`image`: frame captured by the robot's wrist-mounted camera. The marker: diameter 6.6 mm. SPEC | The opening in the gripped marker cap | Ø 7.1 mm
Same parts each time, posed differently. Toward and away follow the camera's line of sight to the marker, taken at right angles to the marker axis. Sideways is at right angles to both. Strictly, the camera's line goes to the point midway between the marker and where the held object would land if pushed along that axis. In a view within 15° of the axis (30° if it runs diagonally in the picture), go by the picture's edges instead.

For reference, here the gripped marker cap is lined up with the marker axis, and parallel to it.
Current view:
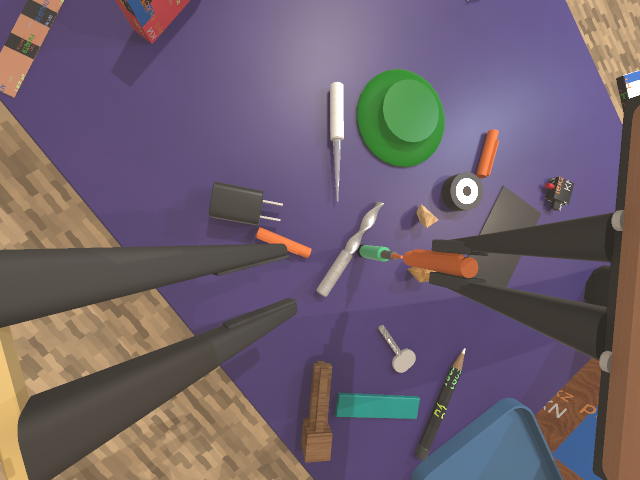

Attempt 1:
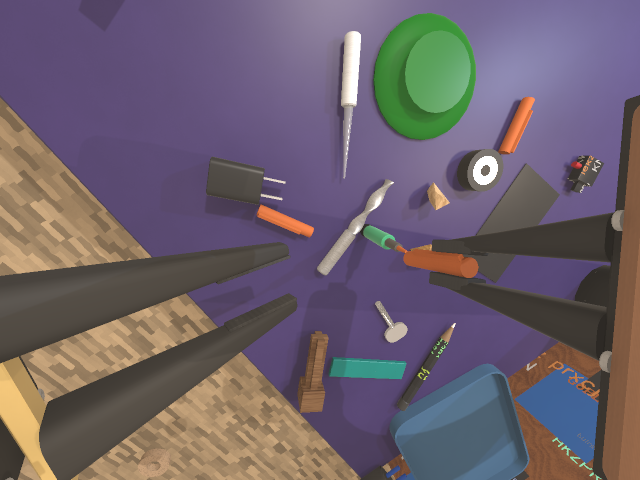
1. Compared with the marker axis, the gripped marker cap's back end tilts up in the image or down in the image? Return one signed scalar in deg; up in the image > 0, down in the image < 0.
12

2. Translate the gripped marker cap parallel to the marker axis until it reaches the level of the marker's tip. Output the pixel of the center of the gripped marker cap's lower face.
(405, 255)

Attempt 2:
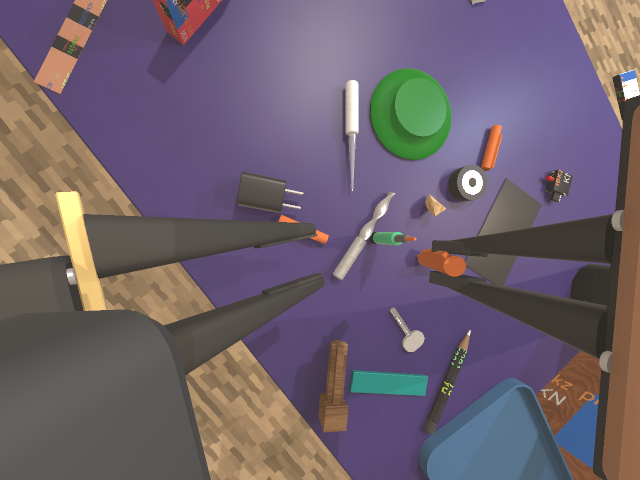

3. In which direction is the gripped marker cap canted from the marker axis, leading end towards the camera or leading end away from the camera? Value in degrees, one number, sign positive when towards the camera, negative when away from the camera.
-20

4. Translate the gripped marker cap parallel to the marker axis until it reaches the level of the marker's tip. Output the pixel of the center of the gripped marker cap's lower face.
(403, 255)

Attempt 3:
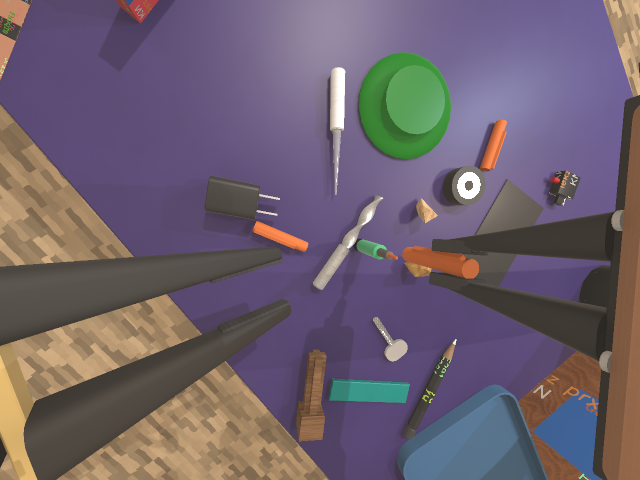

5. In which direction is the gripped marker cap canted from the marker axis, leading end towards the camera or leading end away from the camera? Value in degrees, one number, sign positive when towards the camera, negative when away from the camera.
2

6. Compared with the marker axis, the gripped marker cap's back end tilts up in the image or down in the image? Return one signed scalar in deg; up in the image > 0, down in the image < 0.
2

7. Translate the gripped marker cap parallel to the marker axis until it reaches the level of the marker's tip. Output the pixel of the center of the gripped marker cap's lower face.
(400, 251)
